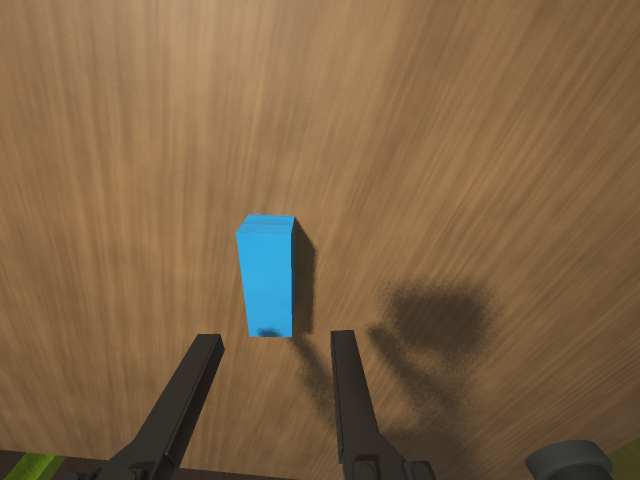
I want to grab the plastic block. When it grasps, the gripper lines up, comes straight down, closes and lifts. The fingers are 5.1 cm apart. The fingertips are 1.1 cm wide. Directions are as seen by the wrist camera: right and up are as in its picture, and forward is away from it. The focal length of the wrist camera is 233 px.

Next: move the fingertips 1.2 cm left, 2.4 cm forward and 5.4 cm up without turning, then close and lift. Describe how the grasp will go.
It's held firmly, and lifts cleanly.

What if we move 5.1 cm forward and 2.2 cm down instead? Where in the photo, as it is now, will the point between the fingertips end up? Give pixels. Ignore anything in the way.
(290, 341)

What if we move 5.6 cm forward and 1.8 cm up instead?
(291, 281)
